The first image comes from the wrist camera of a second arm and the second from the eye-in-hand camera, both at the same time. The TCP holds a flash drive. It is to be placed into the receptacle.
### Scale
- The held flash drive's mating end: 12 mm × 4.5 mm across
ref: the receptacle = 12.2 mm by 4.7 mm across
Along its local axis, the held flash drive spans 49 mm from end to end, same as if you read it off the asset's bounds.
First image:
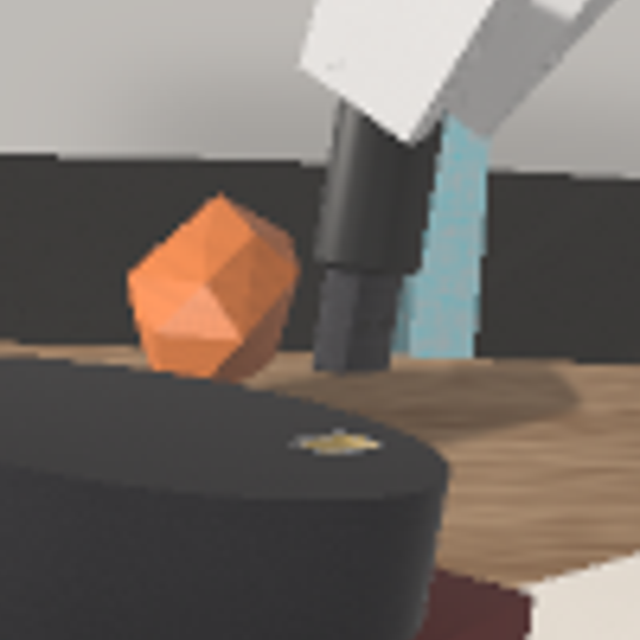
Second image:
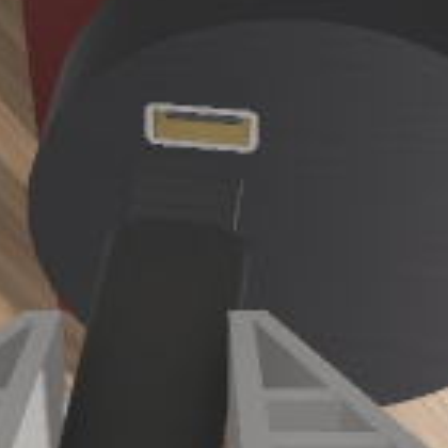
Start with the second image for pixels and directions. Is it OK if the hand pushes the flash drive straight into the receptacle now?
Yes. It's lined up and straight, so guide it straight in.

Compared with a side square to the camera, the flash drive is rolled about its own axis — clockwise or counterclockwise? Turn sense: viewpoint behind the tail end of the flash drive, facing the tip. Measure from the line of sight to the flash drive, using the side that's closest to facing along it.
counterclockwise
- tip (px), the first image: (350, 370)
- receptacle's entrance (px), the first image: (337, 443)
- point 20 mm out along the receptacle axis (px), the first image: (365, 276)
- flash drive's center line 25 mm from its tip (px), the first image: (384, 158)
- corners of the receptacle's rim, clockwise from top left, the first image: (296, 443), (343, 434), (377, 443), (332, 453)
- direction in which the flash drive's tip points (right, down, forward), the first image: [-0.15, 0.97, 0.19]
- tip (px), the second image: (192, 176)
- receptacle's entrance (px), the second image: (201, 127)
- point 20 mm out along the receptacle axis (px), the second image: (180, 242)
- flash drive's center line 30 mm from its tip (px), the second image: (156, 368)
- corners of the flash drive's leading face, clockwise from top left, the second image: (142, 157), (242, 166), (241, 194), (143, 185)
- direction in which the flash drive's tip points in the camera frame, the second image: [0.13, -0.79, 0.61]
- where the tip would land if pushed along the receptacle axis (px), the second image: (201, 127)
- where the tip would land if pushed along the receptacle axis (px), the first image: (338, 443)

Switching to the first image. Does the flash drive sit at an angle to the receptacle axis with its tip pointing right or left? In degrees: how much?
0°
